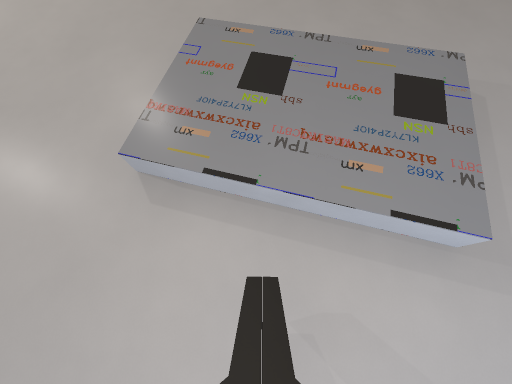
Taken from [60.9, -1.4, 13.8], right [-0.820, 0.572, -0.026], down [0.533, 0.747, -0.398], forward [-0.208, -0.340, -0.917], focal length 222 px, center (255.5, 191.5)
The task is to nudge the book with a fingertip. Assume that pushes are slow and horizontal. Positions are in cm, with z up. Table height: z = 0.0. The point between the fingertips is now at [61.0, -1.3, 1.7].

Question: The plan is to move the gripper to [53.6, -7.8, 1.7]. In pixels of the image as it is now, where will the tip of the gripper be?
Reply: [295, 133]

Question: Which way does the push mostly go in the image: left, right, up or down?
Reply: up

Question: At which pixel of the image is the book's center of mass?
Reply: [303, 111]

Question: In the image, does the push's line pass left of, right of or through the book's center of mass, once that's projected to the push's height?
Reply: Through it

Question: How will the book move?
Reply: It slides along with almost no turn.

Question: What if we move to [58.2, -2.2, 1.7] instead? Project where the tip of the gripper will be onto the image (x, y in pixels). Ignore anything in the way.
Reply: [294, 243]

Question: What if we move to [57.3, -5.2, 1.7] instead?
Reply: [275, 192]

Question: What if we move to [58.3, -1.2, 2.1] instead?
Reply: [306, 259]

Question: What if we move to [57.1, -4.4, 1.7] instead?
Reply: [285, 200]

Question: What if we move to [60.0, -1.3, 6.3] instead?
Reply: [286, 273]

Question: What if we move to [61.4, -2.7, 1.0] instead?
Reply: [242, 272]
